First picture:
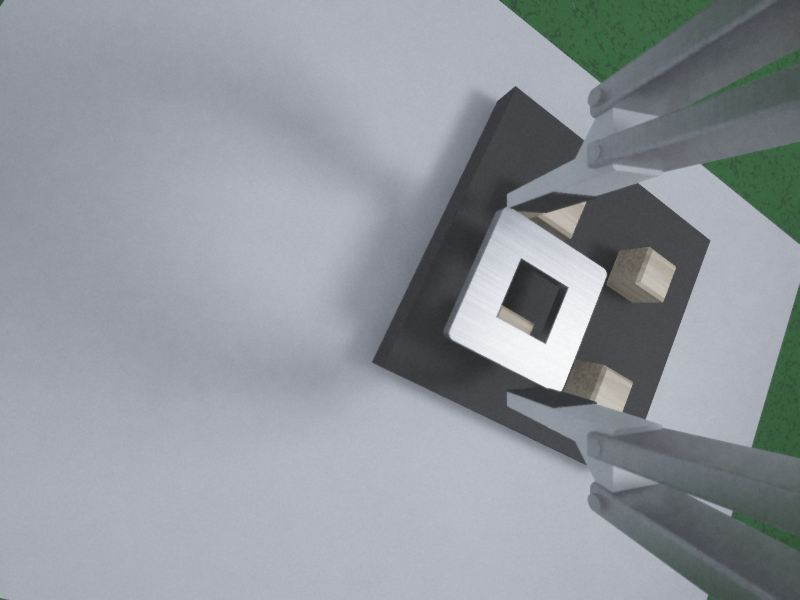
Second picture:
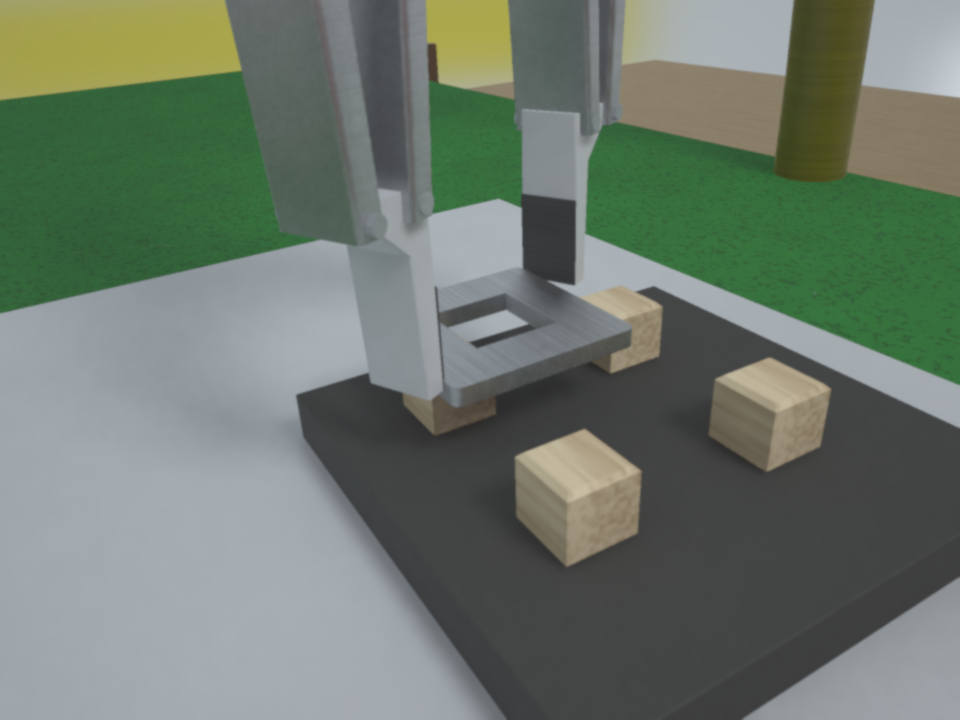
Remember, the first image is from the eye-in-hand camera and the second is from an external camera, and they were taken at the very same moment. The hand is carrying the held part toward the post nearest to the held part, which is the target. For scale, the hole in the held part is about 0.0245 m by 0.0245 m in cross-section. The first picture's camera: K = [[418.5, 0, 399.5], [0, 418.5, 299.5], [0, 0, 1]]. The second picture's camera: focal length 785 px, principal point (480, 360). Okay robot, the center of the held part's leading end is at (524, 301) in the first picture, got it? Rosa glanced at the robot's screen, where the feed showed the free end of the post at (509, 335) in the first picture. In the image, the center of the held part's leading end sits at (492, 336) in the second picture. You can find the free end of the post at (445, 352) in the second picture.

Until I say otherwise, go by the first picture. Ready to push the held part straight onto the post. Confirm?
Not yet. Move the held part 13.5 mm down in the image and 5.8 mm toward the camera. Then slide it straight on.
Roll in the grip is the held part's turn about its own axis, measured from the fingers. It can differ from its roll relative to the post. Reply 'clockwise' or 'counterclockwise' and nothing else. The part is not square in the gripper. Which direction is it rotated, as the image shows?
clockwise
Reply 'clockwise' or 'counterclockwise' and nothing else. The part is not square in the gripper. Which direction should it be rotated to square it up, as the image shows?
counterclockwise
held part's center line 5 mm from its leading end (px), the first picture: (533, 301)
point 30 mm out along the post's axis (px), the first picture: (564, 342)
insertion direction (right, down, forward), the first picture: [-0.33, 0.01, 0.94]
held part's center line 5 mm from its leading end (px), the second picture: (492, 320)
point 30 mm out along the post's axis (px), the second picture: (437, 243)
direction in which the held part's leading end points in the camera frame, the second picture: [0.05, 0.88, 0.47]
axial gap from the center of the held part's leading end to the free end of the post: 0.3 mm
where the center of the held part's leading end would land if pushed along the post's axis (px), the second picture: (492, 337)
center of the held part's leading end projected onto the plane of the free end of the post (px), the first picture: (524, 301)
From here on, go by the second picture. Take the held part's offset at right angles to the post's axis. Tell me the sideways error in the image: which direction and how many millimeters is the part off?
Right, 13.0 mm
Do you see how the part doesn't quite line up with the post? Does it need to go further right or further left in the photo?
It needs to go further left.
